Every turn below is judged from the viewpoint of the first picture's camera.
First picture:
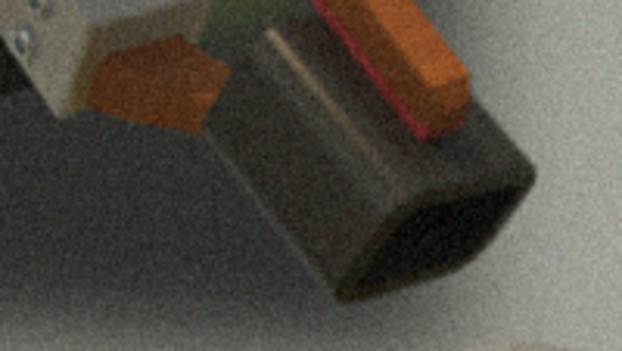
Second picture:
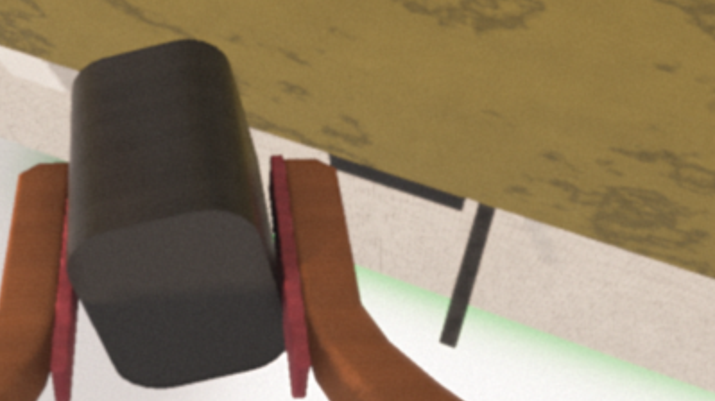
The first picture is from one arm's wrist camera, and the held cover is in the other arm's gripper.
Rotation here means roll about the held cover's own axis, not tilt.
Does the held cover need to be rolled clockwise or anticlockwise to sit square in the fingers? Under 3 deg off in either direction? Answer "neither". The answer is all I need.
anticlockwise
